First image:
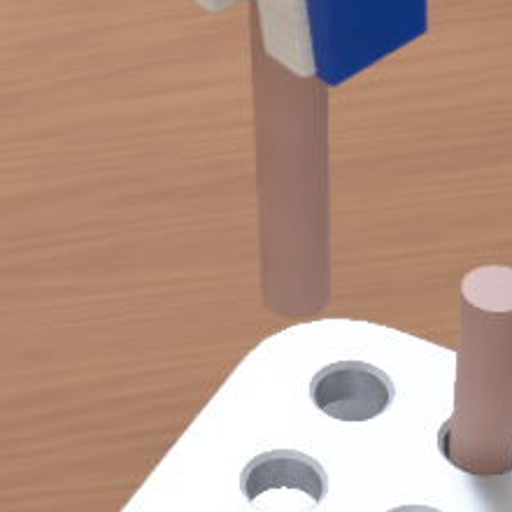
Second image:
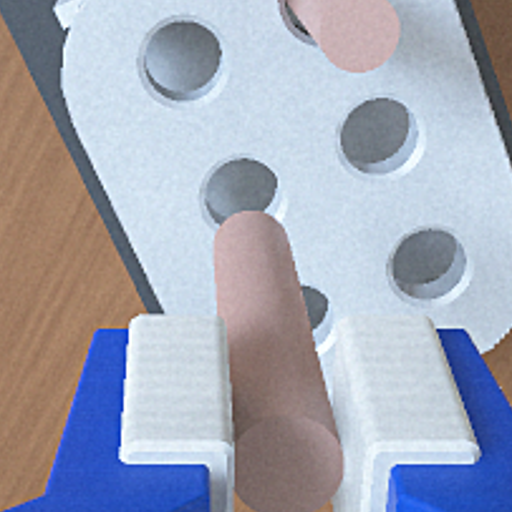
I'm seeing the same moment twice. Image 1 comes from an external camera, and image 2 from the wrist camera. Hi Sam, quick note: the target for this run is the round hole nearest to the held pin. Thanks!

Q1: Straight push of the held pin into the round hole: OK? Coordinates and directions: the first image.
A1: No. Shift the held pin 0.19 cm left and 0.31 cm toward the camera. Then slide it straight in.

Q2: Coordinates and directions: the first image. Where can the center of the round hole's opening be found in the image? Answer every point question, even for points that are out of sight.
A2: (283, 482)

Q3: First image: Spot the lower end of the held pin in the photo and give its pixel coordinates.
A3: (295, 295)

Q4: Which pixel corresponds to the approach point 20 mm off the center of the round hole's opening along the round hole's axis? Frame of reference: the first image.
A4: (282, 382)

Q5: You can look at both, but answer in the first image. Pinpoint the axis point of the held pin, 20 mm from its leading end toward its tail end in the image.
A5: (292, 173)

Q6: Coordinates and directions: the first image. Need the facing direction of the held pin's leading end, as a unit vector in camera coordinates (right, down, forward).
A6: [0.14, 0.76, 0.64]

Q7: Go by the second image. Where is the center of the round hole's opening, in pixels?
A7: (243, 198)

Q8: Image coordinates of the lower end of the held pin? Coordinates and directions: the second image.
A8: (251, 247)

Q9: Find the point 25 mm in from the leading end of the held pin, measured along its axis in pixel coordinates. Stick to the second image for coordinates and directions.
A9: (263, 327)

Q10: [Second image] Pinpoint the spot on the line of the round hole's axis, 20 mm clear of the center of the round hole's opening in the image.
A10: (254, 241)

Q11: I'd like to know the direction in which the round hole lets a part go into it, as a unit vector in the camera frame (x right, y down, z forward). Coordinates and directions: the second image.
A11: [-0.02, -0.41, 0.91]

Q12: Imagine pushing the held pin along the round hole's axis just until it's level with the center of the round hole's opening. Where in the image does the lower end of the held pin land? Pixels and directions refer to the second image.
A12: (234, 174)

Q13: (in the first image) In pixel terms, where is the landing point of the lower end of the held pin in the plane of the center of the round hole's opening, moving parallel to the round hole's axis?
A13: (297, 465)

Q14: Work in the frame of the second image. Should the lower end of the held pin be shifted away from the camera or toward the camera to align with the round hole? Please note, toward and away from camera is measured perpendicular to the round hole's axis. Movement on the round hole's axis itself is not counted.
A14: away
